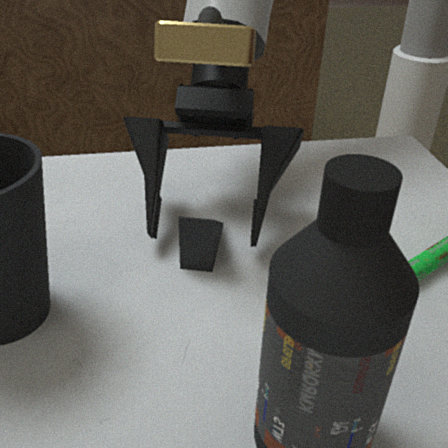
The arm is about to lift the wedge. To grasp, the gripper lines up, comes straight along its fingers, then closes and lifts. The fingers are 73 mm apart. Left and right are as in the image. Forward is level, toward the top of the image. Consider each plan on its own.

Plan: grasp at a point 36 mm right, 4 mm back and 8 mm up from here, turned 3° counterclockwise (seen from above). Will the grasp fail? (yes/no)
yes

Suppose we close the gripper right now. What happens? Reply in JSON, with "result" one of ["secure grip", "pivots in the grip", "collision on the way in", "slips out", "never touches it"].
{"result": "secure grip"}

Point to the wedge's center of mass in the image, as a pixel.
(200, 236)

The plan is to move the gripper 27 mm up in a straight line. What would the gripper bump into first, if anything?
Nothing

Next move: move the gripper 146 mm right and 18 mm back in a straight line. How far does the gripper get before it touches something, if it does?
About 22 mm

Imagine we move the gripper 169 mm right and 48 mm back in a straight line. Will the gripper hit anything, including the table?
Yes.

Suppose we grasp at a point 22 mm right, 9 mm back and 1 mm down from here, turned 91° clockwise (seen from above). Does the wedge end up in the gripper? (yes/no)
no

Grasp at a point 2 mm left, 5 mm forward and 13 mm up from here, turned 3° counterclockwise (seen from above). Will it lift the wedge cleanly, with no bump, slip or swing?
Yes.

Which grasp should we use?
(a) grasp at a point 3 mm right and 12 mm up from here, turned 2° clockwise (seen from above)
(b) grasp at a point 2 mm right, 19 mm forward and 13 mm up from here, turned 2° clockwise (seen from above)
(a)

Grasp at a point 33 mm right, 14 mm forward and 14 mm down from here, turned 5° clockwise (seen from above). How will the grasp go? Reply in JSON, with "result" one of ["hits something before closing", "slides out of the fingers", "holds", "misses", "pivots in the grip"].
{"result": "hits something before closing"}

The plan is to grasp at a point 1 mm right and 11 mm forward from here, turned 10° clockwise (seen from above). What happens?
It's held firmly, and lifts cleanly.
